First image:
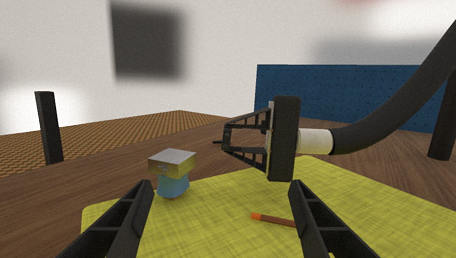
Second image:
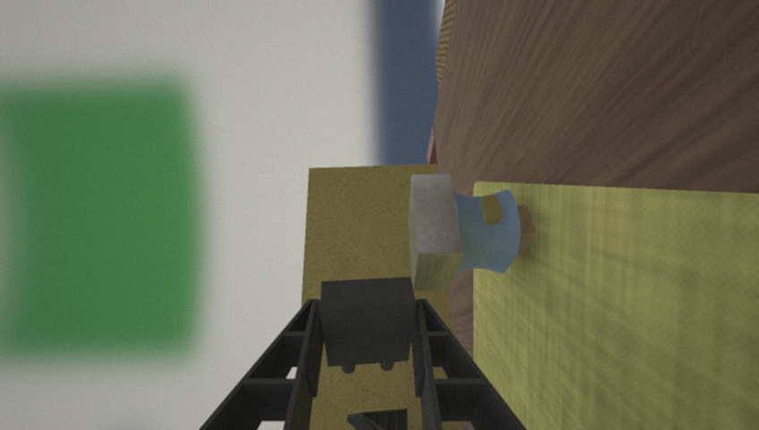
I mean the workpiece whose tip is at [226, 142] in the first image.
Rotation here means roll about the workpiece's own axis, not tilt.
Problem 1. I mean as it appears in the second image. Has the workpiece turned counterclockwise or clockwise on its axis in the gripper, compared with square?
Counterclockwise

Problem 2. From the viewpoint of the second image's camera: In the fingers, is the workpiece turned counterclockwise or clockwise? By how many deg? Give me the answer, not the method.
Counterclockwise, 4.7°

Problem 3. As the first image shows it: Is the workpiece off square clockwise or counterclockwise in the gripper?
Clockwise

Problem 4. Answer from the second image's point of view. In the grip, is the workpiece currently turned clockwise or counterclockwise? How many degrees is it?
Counterclockwise, 4.7°
